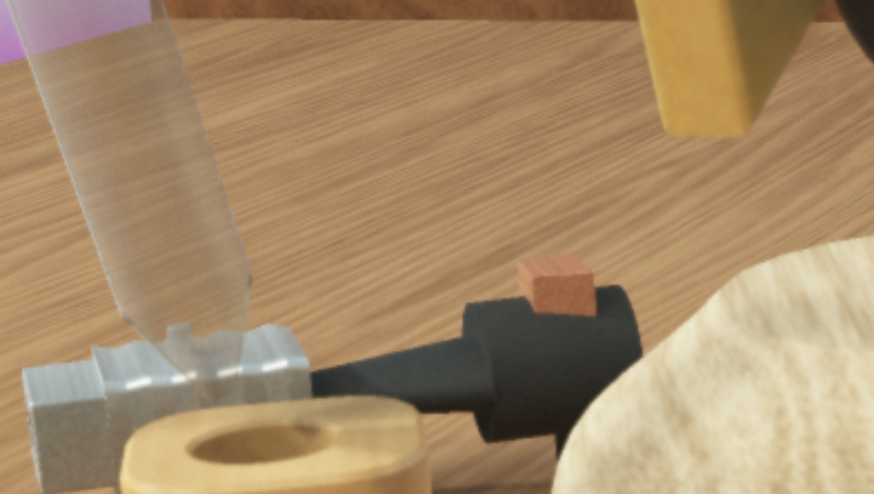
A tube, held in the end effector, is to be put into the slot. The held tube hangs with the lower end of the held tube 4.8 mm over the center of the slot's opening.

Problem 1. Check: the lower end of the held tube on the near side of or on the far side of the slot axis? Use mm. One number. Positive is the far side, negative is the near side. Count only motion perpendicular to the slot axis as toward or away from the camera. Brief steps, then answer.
Tip at [219, 389], slot at [264, 441]
Gap along the axis ≈ 4.8 mm
Pushed straight in, it lands at [225, 438]
Its miss has a component of 6.4 px to the far side
Scale that way ≈ 2.93 px/mm
Offset = 6.4 / 2.93 = 2.2 mm
Answer: 2.2
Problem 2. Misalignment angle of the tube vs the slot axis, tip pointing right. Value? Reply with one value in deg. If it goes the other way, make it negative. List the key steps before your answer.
Tip at [219, 389]
30 mm back along its center line: [125, 116]
If it were straight, that would be at [185, 73]
The difference has a component of 62.4 px left
At about 11.31 px/mm, that's 62.4 / 11.31 = 5.5 mm
Its upper end leans asin(5.5 / 30) = 11° that way, so its tip points right
Answer: 11
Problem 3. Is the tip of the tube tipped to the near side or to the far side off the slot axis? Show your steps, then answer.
If it were straight, the tube would be seen about 75° from end-on
It's seen about 58° from end-on
Its upper end leans 75 - 58 = 17° to the near side, so its tip points to the far side
Answer: Far side
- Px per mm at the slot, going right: 10.7
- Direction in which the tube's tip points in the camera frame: [0.19, 0.79, 0.58]
